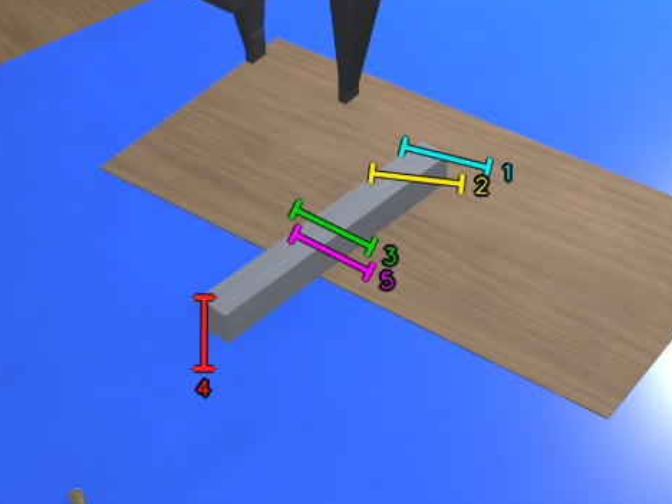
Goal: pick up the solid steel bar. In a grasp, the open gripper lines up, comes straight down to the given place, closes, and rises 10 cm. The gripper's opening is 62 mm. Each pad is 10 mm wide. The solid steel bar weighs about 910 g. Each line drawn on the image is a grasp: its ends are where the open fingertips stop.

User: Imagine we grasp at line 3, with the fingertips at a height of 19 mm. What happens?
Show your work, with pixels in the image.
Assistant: Open fingertips: (295, 209) and (371, 246)
Way in: clear.
The fingers overlap it by 5 mm from their tips.
Width at the pads: 24 mm
Once gripped, the pads press on it about 5° from head-on.
Weight: about 910 g
Center of mass: (329, 236), 1 mm horizontally from the middle of where it's gripped
The pads can hold that.
Answer: It's held firmly, and lifts cleanly.
